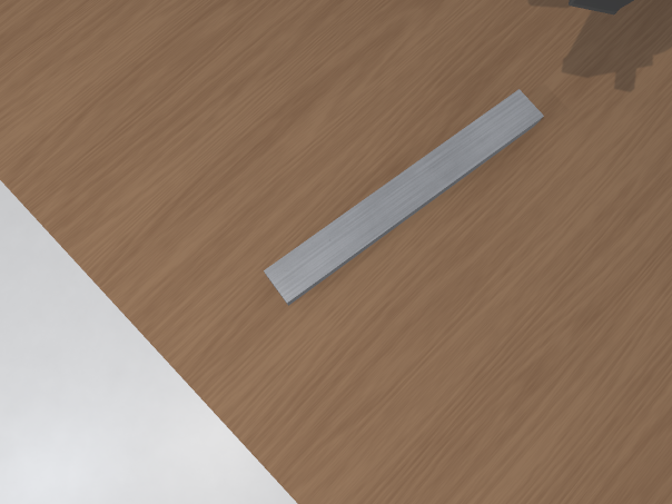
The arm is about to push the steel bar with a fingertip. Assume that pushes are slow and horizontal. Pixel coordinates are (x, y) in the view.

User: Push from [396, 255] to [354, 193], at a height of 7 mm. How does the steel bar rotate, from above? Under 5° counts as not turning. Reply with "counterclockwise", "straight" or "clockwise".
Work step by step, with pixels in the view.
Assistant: In the view, it goes mostly up.
The center of mass is at [407, 194].
The push's line passes left of the center of mass.
Pushing up, left of the center of mass, turns it clockwise.
Answer: clockwise
